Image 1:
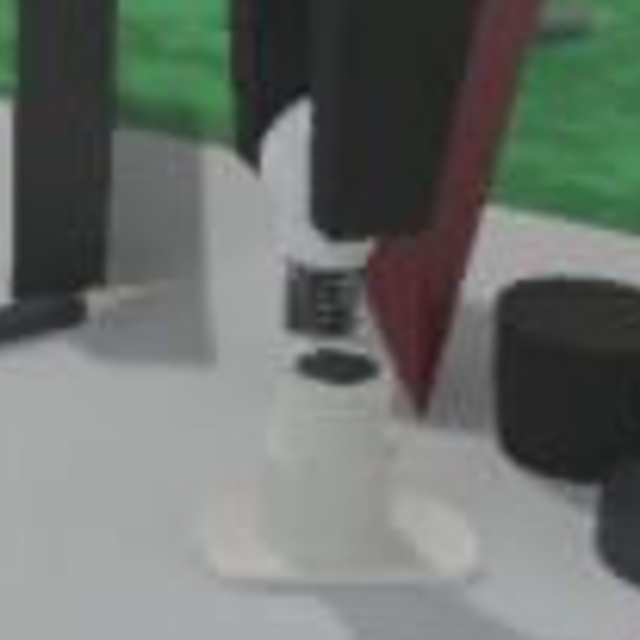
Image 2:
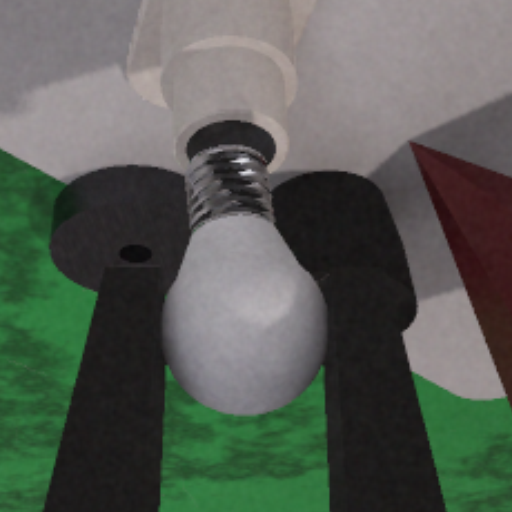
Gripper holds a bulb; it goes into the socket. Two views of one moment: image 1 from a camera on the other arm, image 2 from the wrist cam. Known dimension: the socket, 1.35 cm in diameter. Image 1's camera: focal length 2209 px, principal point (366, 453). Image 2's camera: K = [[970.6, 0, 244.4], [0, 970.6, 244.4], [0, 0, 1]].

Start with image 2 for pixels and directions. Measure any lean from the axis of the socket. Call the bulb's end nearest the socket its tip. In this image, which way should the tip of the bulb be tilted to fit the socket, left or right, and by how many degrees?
Right, 4 degrees
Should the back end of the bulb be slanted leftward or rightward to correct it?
It should be slanted leftward.
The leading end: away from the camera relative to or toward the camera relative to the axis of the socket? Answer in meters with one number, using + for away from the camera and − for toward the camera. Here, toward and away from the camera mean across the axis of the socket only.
-0.0043
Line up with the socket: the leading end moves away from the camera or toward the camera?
away
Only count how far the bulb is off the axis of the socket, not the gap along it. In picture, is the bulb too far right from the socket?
No
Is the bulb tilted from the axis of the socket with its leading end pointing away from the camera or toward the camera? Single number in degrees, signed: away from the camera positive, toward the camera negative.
-3
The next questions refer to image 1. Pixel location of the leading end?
(318, 331)
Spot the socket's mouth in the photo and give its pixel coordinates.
(337, 366)
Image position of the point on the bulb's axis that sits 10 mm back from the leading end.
(324, 268)
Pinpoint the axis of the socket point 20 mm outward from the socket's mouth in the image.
(348, 246)
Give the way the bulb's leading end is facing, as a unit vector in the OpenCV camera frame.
[-0.10, 0.93, 0.36]
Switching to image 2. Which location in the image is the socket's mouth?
(231, 150)
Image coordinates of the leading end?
(225, 168)
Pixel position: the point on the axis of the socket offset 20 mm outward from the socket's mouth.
(234, 262)
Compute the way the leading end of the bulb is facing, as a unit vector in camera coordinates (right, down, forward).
[-0.11, -0.85, 0.52]
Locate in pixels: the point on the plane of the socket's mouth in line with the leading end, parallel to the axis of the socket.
(224, 131)
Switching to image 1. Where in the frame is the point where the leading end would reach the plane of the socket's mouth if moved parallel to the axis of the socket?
(314, 371)
